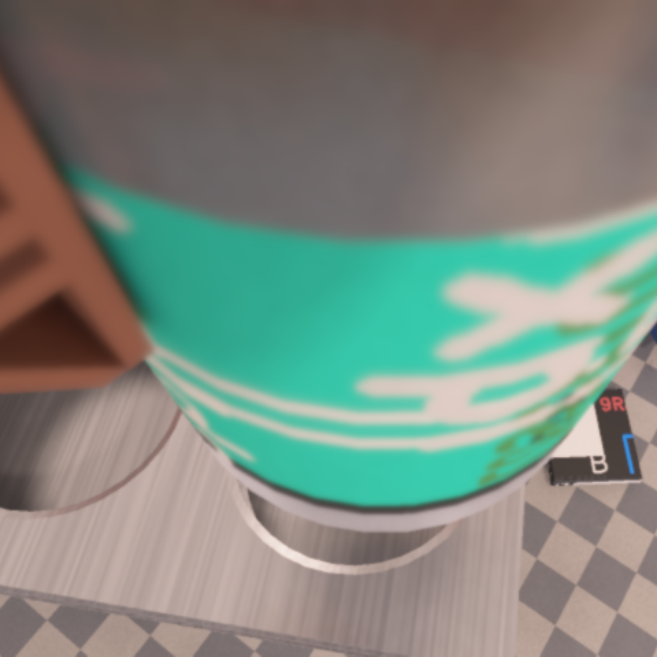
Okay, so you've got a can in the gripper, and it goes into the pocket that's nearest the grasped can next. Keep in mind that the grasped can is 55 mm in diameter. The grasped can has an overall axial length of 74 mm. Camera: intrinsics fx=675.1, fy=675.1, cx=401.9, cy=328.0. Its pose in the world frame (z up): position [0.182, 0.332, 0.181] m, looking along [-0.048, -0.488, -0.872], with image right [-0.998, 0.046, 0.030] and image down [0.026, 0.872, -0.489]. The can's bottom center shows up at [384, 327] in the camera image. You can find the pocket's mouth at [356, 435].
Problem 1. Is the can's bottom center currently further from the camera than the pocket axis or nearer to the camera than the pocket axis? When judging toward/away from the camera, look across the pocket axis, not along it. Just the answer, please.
nearer
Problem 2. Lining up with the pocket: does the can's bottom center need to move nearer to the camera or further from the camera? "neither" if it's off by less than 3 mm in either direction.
further
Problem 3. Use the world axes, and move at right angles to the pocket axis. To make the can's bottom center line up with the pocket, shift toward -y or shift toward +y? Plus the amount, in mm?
-y, 9.9 mm
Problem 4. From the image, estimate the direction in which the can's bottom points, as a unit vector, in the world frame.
[0.00, -0.03, -1.00]
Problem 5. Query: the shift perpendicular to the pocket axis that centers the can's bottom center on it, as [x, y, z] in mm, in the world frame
[5.6, -9.9, 0.0]
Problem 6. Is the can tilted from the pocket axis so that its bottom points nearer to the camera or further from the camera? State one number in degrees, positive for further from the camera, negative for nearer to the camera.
1
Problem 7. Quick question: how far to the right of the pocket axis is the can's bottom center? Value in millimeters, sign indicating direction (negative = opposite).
5.5
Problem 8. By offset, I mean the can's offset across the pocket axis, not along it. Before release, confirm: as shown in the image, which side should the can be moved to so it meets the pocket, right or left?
Left
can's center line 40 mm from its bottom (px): [390, 103]
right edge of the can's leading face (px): [569, 320]
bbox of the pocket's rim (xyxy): [232, 328, 479, 564]
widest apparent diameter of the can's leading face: 378 px
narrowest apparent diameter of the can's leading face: 335 px
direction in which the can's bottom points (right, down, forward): [-0.03, 0.47, 0.88]
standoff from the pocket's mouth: 68.0 mm
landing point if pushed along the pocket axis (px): [382, 476]
